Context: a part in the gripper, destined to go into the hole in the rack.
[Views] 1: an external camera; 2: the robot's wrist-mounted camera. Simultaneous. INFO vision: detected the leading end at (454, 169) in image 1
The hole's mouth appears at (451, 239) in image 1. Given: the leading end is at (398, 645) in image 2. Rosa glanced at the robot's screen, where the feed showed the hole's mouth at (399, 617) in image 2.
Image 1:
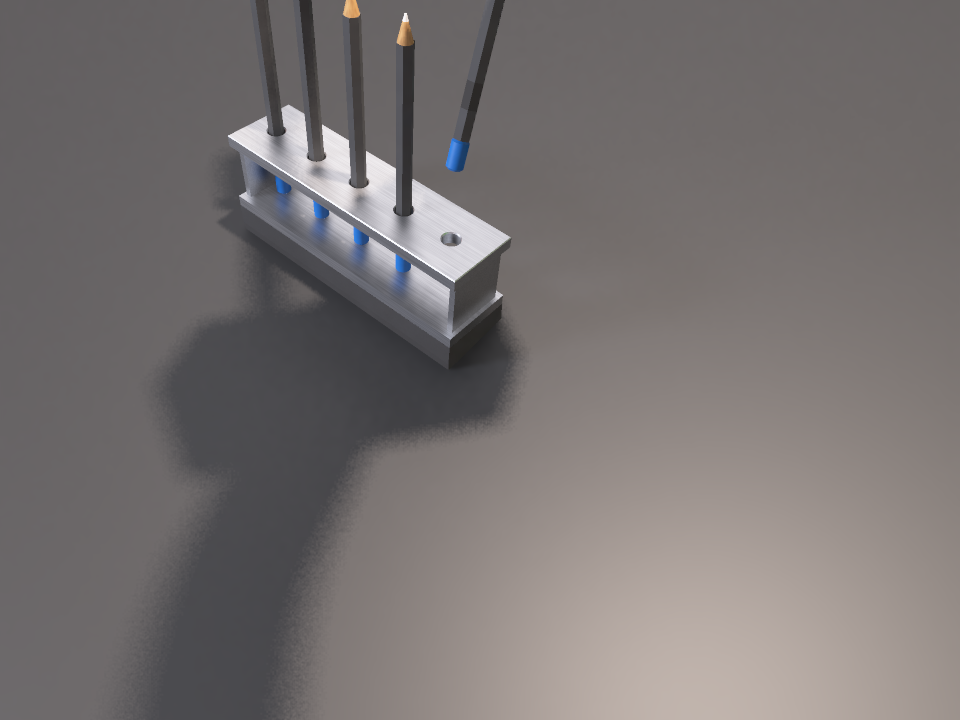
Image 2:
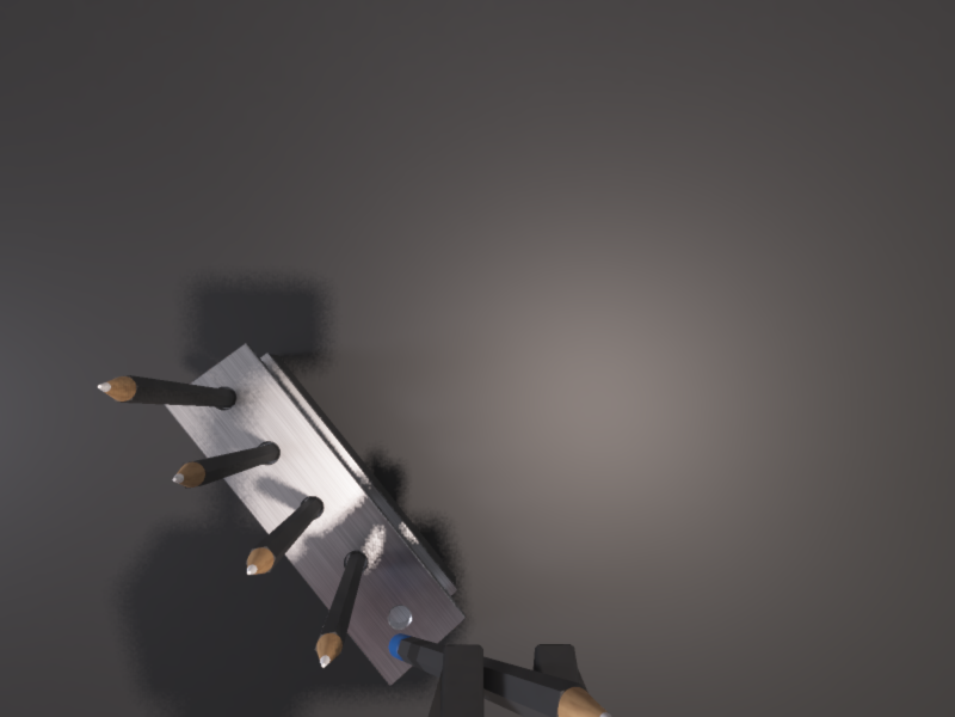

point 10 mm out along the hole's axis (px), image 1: (452, 221)
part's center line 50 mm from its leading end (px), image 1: (485, 40)
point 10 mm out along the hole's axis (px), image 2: (399, 627)
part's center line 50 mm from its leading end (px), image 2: (445, 662)
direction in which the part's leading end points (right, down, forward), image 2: [-0.36, 0.37, 0.86]
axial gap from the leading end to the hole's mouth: 34 mm
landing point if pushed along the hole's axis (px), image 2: (399, 609)
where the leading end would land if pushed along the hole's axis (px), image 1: (449, 234)

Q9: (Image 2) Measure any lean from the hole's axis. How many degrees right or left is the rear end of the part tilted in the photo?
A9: 14° right.

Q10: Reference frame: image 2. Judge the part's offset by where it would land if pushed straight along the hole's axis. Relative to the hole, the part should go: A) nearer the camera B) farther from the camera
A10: B

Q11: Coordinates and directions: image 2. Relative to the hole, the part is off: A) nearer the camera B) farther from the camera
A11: A

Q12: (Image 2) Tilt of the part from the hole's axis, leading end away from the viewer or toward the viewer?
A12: away

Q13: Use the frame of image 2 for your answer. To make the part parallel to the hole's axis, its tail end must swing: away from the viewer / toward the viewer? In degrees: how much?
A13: away, 16°

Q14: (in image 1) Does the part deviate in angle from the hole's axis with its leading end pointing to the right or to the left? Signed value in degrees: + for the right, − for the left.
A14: -10

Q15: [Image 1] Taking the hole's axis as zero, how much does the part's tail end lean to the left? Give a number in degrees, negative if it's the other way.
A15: -10

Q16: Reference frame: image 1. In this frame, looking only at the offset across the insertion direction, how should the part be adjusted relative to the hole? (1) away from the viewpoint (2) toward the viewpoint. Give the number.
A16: 2

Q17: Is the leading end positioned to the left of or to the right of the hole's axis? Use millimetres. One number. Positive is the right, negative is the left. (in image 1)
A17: -1

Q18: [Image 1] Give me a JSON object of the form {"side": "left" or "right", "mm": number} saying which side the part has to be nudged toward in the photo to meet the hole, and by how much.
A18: {"side": "right", "mm": 1}
